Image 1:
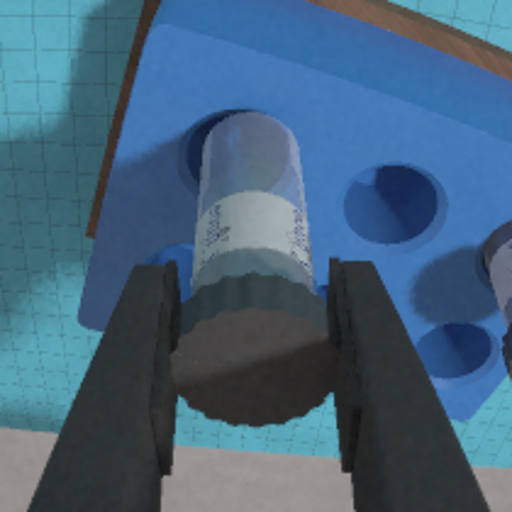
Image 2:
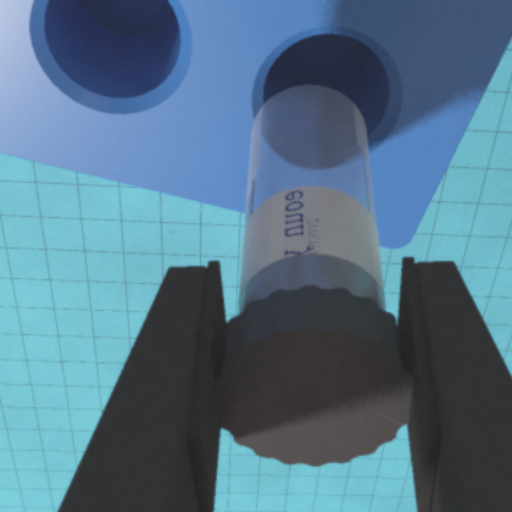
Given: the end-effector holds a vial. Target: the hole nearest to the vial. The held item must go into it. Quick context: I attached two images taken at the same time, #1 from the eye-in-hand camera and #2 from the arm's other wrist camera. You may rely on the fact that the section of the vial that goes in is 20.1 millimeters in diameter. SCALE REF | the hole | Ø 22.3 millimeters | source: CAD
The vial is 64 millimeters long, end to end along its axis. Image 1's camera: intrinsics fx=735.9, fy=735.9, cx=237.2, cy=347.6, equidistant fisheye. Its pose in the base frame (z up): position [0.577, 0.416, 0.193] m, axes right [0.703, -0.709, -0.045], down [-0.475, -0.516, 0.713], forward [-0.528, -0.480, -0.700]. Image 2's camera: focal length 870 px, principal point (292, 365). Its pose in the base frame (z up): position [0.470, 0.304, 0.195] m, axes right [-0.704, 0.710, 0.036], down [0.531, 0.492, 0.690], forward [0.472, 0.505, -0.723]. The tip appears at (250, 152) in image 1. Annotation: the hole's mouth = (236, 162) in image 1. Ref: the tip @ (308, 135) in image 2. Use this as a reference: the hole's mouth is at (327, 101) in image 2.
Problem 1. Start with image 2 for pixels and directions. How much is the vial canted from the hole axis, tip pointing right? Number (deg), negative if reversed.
2

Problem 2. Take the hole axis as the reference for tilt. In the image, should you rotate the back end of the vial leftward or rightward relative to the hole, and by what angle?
Rightward, 2°

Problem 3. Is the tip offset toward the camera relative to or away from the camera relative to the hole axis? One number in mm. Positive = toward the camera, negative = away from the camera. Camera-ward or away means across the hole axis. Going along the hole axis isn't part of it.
-4.2

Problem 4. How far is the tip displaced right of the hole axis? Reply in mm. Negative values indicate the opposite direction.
-3.8

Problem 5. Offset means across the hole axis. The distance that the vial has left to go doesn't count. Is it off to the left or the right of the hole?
left
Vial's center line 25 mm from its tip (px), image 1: (252, 219)
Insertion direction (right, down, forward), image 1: [0.04, -0.71, 0.70]
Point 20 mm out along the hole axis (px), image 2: (335, 161)
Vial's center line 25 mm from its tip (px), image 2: (310, 218)
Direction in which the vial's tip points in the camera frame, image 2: [0.00, -0.70, 0.71]
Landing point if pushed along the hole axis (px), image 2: (307, 126)
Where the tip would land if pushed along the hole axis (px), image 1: (251, 144)

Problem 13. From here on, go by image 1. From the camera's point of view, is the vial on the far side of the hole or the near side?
The near side

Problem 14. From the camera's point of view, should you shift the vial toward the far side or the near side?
The far side

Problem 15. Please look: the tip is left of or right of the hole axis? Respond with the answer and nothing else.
Right
